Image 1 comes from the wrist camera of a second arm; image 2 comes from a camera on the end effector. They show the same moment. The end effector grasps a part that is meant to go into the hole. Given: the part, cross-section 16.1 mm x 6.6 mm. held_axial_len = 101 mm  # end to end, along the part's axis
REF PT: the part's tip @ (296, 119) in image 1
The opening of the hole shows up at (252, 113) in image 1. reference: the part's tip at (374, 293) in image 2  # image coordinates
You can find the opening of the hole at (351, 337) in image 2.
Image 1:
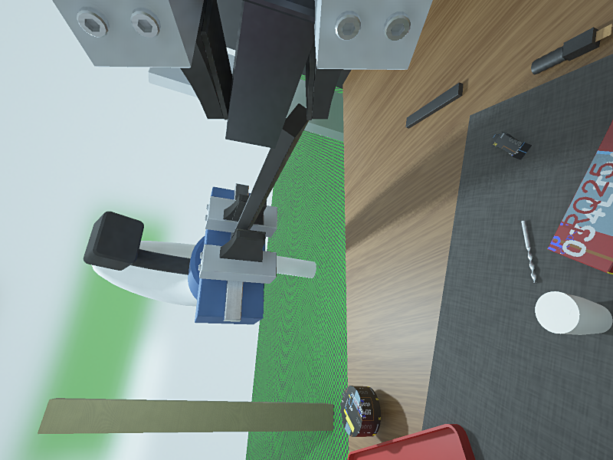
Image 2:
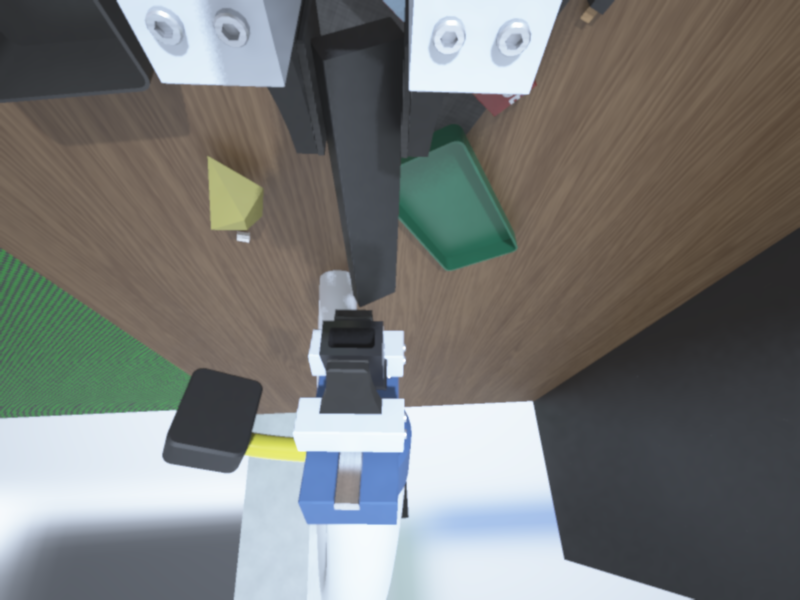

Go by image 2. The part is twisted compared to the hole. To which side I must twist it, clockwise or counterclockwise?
Clockwise
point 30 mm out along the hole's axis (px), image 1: (239, 169)
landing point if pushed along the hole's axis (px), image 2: (374, 300)
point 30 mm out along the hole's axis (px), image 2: (344, 301)
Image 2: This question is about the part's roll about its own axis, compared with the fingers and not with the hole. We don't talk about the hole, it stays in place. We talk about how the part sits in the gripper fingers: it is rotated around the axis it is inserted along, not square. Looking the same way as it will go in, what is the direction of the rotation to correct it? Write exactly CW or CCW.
CW
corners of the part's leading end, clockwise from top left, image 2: (352, 294), (388, 278), (396, 291), (359, 308)
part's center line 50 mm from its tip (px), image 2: (369, 216)
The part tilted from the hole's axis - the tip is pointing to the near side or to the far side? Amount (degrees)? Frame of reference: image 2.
far side, 3 degrees
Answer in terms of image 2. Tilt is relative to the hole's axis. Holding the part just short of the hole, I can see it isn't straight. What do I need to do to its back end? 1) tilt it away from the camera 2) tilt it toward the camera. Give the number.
1
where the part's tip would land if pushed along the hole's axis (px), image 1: (302, 106)
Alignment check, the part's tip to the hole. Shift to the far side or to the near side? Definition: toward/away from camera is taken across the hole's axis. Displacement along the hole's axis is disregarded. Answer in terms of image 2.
near side
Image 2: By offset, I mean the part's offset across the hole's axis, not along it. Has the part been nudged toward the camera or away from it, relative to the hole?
Away from it
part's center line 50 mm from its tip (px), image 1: (262, 190)
